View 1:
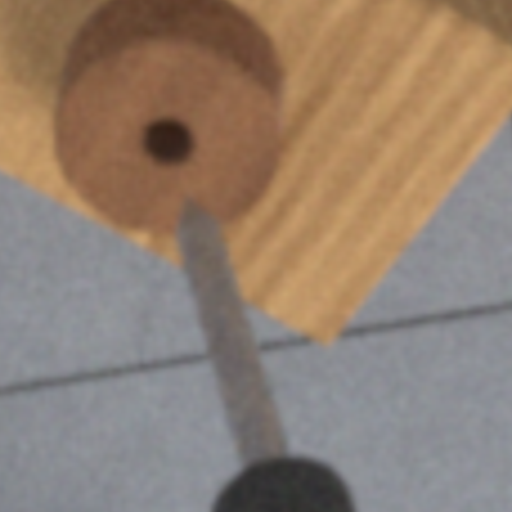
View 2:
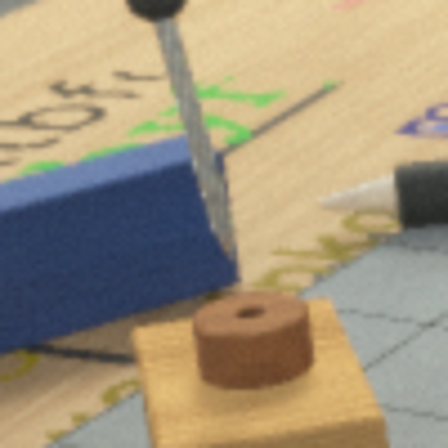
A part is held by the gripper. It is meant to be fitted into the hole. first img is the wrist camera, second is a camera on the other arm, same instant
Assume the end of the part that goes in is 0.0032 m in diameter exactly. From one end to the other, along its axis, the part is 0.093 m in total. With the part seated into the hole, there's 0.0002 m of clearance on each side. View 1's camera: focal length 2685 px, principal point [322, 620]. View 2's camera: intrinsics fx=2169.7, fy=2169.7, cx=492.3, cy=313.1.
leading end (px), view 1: [187, 198]
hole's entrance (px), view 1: [166, 142]
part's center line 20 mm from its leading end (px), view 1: [236, 360]
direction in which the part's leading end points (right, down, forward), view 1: [-0.19, -0.64, 0.75]
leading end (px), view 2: [232, 259]
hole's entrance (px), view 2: [249, 312]
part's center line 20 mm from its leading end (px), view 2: [192, 119]
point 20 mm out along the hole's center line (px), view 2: [231, 176]
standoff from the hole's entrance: 0.008 m
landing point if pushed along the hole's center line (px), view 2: [239, 309]
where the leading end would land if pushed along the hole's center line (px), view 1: [194, 141]
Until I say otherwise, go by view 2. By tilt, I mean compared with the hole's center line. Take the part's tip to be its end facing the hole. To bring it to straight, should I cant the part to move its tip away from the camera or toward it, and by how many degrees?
Tip away from the camera, 10°
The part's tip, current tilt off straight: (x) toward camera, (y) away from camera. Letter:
x
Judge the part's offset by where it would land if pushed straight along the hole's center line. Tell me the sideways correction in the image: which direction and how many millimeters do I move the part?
Right, 1 mm
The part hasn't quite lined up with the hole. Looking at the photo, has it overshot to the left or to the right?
It has overshot to the left.
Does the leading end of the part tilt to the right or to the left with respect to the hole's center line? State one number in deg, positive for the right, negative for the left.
8
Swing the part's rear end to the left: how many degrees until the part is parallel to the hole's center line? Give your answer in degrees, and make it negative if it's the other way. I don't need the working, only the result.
-8
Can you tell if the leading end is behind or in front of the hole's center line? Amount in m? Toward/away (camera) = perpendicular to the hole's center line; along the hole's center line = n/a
0.002 m behind
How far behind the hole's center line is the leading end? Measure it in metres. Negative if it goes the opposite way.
0.002
